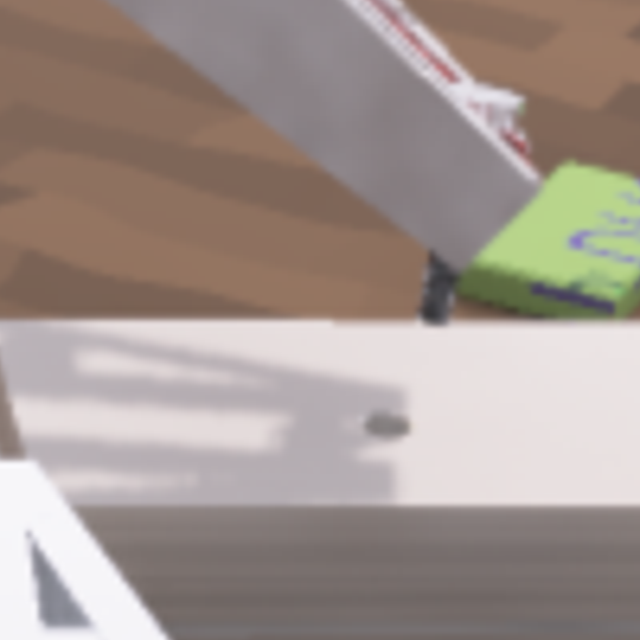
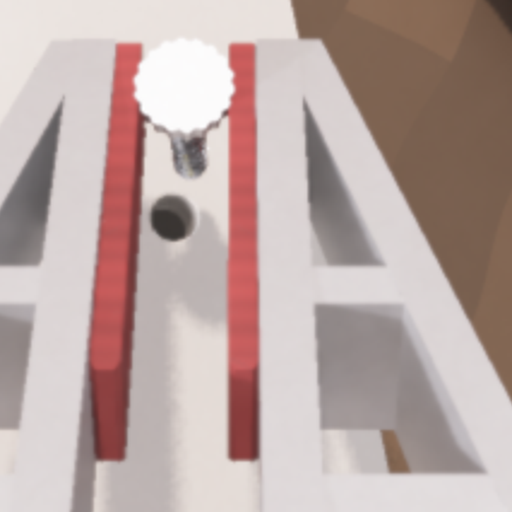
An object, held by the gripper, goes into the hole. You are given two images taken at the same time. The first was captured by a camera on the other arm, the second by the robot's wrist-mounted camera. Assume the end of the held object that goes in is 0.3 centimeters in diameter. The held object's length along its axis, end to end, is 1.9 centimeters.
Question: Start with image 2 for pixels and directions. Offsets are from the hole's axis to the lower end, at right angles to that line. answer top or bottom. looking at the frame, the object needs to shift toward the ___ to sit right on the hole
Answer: bottom
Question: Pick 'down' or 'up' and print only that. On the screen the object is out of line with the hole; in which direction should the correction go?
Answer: down
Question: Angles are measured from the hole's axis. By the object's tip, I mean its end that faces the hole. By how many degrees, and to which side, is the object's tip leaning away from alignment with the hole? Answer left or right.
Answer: 10 degrees, right
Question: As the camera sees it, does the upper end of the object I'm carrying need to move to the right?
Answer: Yes
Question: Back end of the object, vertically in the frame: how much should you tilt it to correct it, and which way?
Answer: 5°, down
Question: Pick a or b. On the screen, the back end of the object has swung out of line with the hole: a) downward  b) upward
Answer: b
